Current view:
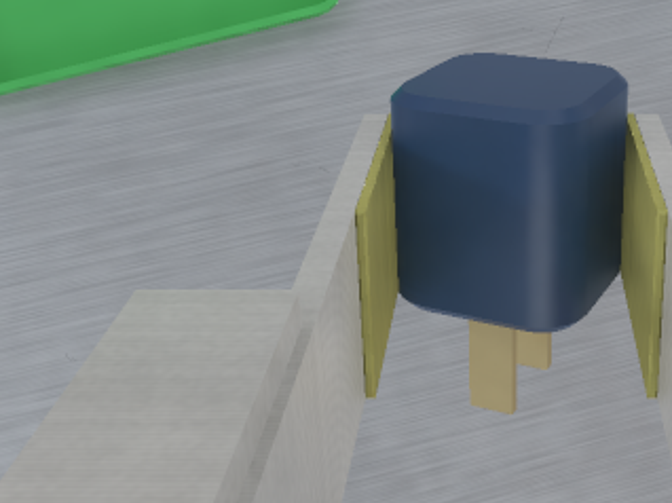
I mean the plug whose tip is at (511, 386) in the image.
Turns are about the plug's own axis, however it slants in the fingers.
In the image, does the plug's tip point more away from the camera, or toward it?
away

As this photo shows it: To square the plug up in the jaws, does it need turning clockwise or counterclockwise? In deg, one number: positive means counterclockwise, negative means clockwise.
23
